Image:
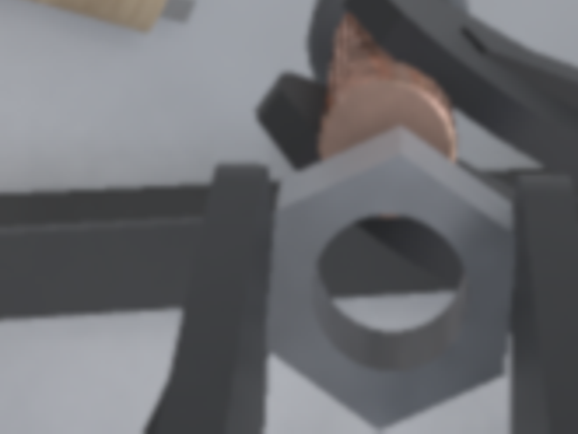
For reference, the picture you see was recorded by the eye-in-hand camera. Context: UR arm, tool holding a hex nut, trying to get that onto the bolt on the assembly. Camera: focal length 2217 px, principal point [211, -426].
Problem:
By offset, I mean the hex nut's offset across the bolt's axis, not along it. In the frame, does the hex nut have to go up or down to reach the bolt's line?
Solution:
It has to go up in the frame.
